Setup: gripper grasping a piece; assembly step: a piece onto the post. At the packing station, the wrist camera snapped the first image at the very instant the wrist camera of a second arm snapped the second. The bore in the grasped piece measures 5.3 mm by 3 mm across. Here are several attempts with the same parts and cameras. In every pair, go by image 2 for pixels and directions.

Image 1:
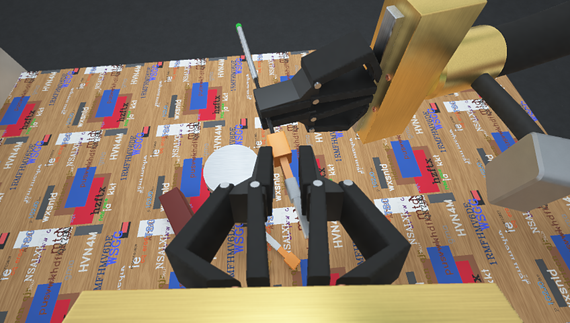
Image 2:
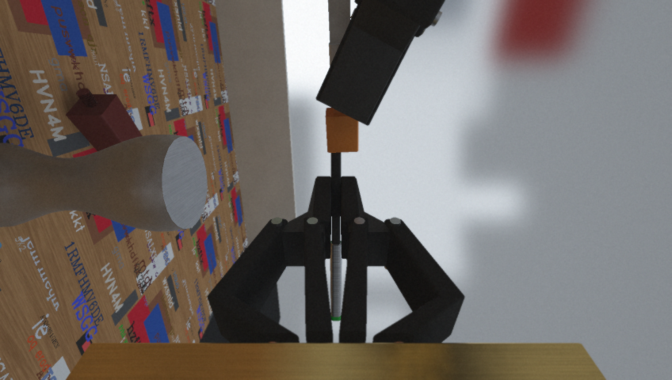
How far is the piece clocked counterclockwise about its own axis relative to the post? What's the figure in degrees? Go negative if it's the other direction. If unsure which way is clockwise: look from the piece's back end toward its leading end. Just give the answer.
0

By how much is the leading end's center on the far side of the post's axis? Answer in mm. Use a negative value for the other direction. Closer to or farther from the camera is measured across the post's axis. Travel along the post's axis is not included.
-0.2

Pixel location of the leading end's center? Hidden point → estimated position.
(342, 146)

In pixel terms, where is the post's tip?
(335, 153)

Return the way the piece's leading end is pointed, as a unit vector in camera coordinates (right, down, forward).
[0.03, 0.83, 0.56]

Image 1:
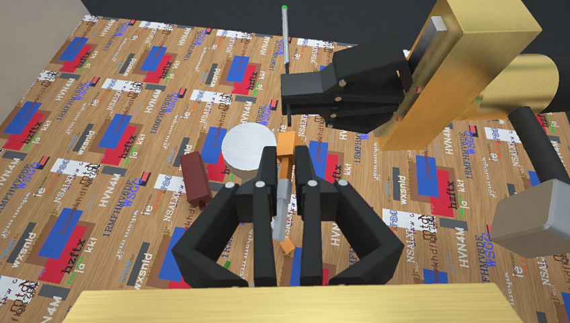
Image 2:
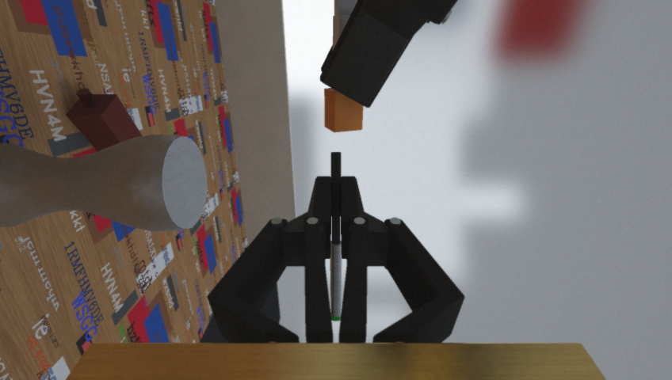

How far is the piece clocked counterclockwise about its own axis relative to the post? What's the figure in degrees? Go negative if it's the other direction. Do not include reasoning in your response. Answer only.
23

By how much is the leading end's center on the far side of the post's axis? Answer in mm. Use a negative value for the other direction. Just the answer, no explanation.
-0.1

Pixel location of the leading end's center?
(343, 128)

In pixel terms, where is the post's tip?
(335, 153)

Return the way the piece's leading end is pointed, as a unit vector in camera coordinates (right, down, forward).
[-0.01, 0.91, 0.42]

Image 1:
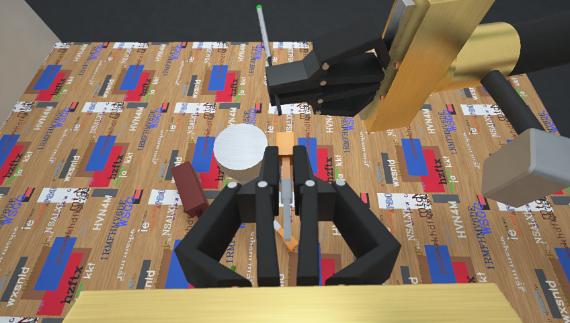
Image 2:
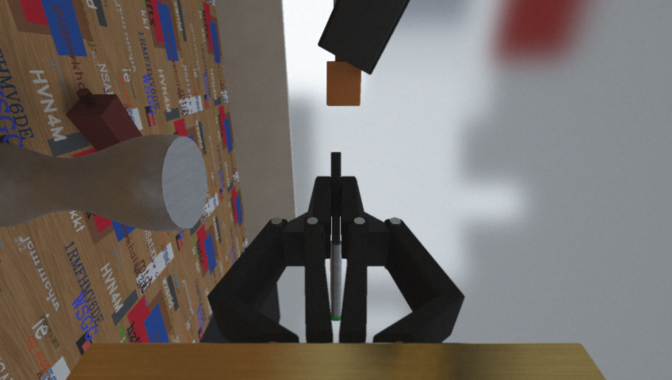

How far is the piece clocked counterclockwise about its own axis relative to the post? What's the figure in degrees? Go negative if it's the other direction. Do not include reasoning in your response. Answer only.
0

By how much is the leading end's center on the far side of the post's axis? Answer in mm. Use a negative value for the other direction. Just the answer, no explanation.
0.1

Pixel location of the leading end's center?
(343, 103)

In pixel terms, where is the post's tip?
(335, 153)

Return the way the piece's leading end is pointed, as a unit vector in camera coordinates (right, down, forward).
[-0.01, 0.91, 0.41]

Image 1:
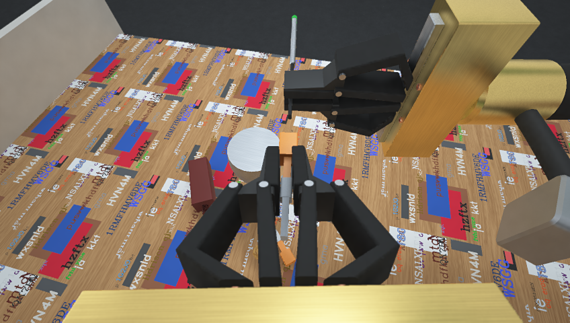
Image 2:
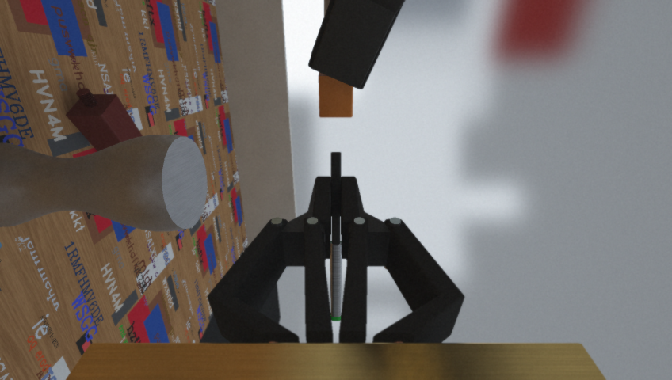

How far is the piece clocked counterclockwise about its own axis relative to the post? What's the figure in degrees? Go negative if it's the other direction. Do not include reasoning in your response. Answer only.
0

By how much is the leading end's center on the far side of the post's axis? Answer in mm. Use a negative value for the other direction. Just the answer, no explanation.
-0.1

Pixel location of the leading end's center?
(335, 113)

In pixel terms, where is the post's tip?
(335, 153)

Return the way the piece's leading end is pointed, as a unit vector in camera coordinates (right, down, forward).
[0.00, 0.84, 0.54]

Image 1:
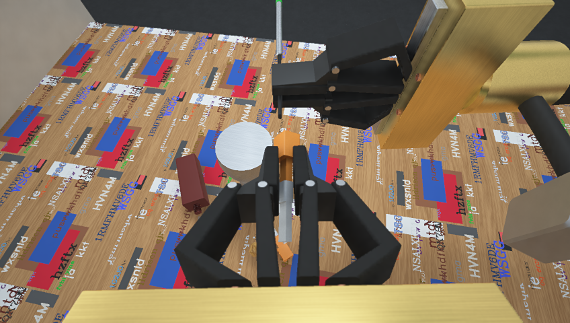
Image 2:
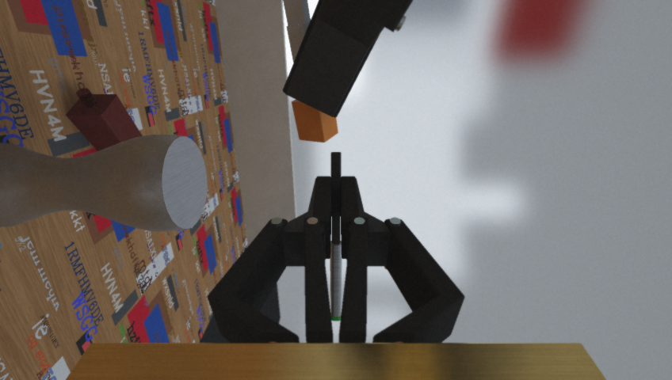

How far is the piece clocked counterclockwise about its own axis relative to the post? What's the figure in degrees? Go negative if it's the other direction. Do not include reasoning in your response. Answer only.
-32

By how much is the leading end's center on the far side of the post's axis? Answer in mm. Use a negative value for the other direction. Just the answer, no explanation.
-4.0

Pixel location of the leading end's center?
(318, 136)

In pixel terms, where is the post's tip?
(335, 153)

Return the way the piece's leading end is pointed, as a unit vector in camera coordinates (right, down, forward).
[0.13, 0.85, 0.50]

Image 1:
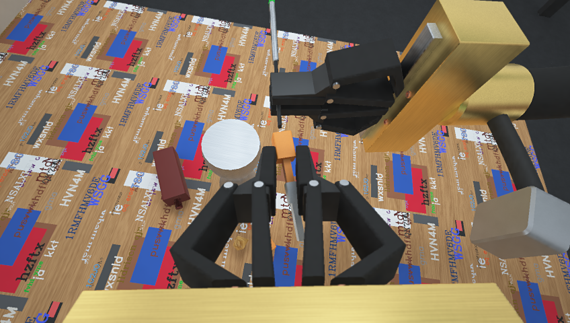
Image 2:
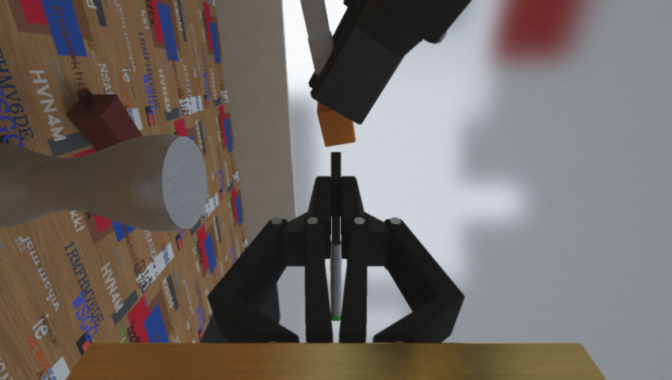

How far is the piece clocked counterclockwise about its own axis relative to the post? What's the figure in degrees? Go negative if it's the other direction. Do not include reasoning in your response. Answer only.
0

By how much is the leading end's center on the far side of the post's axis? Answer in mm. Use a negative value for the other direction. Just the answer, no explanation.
0.1

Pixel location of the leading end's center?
(340, 138)

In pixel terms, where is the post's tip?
(335, 153)

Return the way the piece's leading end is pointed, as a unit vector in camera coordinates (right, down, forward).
[0.18, 0.74, 0.65]
